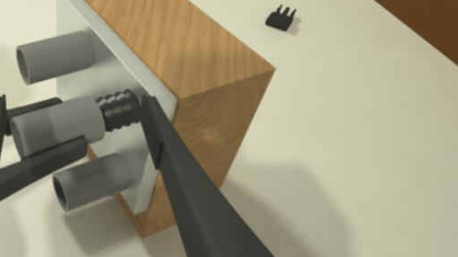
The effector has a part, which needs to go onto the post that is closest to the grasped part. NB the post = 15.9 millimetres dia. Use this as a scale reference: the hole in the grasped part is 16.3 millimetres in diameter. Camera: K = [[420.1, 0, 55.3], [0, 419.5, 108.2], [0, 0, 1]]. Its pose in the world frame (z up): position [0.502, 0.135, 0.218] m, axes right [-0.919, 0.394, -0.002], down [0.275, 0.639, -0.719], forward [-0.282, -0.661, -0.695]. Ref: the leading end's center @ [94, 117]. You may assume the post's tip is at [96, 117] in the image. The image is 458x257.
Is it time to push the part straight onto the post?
No. Shift the part 1 mm away from the viewer. Then guide it straight on.
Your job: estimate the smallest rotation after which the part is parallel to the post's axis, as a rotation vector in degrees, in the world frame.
[0, 0, 0]
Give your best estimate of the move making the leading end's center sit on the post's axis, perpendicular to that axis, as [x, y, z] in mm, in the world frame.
[0.0, -1.0, -1.1]
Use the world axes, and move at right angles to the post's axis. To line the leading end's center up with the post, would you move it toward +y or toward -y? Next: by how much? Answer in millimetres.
-y, 1 mm
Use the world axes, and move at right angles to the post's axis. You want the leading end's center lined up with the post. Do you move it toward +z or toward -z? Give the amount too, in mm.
-z, 1 mm
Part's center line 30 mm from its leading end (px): [27, 138]
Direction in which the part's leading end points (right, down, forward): [0.92, -0.28, 0.28]
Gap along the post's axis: 2 mm
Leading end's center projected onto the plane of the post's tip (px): [98, 116]
